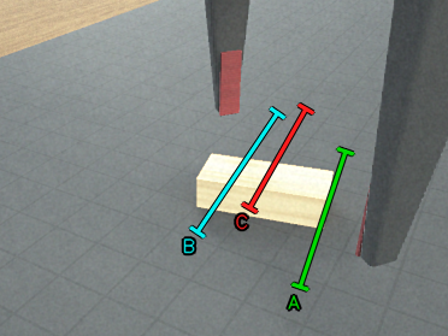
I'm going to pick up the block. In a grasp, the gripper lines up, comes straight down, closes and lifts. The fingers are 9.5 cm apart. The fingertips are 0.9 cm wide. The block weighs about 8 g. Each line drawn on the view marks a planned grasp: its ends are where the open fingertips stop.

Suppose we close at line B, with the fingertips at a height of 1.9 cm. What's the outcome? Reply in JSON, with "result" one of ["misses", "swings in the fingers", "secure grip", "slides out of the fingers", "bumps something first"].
{"result": "misses"}
